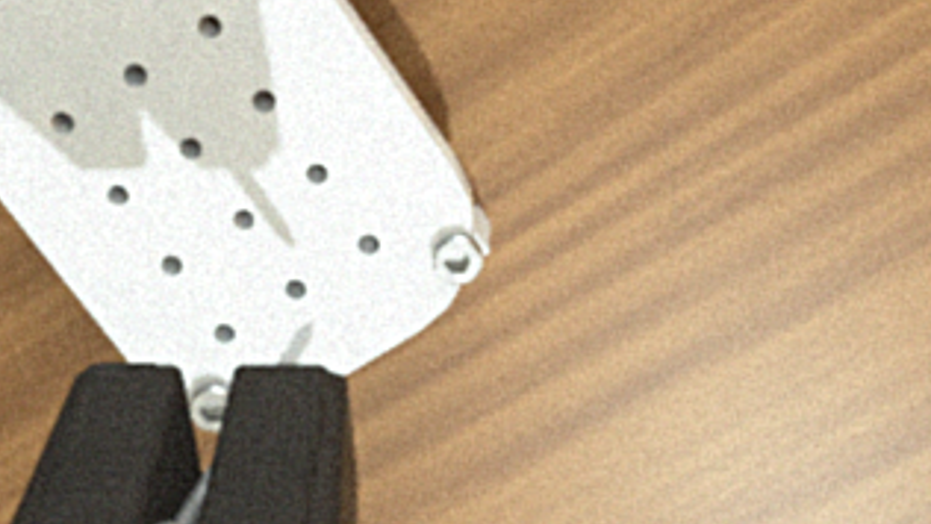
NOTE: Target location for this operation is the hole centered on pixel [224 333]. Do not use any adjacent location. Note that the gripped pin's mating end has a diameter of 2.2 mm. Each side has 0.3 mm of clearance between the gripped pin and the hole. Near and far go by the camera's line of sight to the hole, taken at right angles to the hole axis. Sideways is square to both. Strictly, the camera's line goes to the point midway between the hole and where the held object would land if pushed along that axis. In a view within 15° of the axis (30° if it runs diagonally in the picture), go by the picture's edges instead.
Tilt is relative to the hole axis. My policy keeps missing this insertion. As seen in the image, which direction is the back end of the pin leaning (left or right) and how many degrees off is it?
Left, 7.1 degrees
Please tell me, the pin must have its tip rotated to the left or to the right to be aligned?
To the left.
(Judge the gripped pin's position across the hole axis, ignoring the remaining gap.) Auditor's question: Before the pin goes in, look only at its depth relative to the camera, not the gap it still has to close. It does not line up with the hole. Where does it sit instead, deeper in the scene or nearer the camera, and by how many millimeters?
Nearer the camera, 9.3 mm
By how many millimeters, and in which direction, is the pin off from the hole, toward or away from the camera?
9.3 mm toward the camera
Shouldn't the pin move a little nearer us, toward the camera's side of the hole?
No
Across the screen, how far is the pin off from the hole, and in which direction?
9.2 mm to the right
